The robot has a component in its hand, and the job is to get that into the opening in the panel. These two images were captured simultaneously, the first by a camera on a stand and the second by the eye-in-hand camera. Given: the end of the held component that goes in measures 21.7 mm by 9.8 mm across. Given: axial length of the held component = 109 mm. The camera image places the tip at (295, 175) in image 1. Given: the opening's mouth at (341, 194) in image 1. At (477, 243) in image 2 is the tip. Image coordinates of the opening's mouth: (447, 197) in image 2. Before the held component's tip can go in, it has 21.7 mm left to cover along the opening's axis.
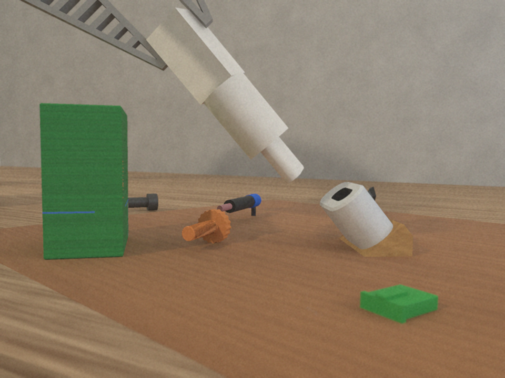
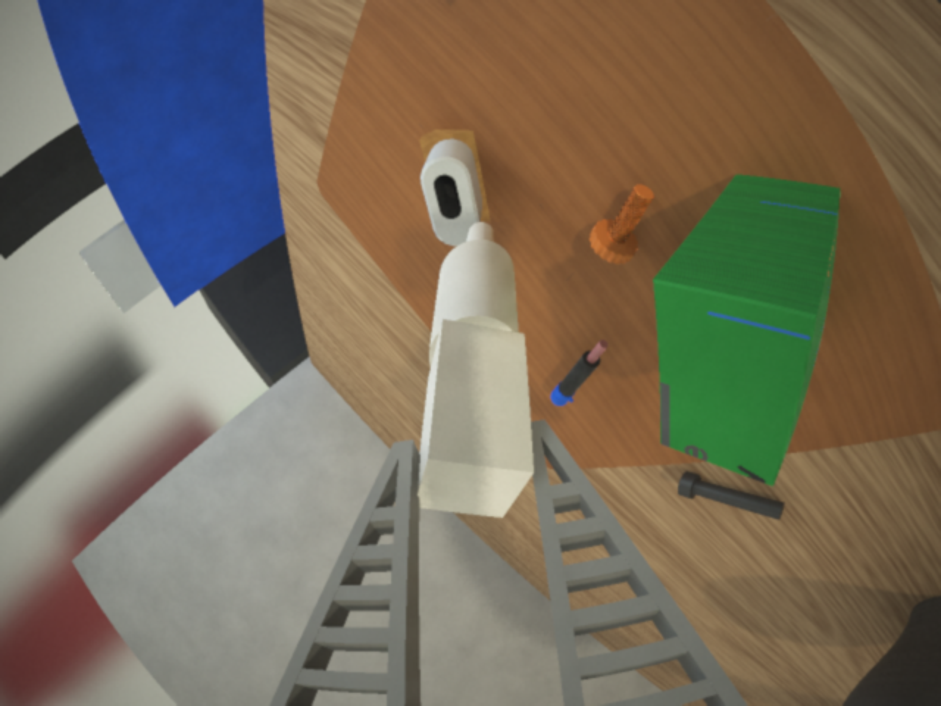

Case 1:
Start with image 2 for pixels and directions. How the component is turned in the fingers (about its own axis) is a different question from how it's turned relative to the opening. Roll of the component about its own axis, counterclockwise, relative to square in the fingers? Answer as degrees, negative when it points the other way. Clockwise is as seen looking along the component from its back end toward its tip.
-23

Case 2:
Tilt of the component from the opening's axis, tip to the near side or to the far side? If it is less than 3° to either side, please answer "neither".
neither

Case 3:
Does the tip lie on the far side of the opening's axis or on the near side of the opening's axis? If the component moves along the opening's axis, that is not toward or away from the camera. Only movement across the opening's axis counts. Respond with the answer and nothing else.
Far side

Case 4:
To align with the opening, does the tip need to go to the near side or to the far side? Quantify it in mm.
Near side, 8.4 mm

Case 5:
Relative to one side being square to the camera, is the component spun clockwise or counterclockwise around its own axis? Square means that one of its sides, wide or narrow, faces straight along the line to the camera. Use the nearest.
Clockwise

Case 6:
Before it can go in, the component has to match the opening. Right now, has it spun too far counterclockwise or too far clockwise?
clockwise

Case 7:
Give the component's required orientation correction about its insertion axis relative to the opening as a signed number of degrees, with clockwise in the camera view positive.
-23°
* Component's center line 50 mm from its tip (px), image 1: (239, 107)
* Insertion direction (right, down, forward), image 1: [0.62, 0.78, 0.11]
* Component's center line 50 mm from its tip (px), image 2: (475, 326)
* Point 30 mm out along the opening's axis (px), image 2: (439, 229)
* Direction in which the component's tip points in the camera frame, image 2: [0.02, -0.71, 0.71]
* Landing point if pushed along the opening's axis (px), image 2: (480, 219)
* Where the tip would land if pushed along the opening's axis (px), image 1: (318, 205)
